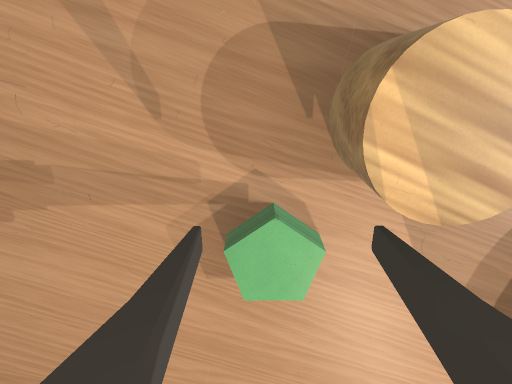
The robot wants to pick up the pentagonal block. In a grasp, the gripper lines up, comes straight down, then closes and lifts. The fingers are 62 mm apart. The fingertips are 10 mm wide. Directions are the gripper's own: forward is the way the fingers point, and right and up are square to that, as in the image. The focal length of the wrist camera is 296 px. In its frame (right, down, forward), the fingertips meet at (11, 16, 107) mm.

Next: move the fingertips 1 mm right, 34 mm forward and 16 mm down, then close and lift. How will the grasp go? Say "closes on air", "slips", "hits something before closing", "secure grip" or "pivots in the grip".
secure grip

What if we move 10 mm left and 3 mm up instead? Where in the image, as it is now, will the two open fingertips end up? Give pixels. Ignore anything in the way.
(172, 230) and (345, 229)

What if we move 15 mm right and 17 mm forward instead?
(244, 217) and (393, 216)

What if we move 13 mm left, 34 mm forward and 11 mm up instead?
(184, 180) and (319, 179)
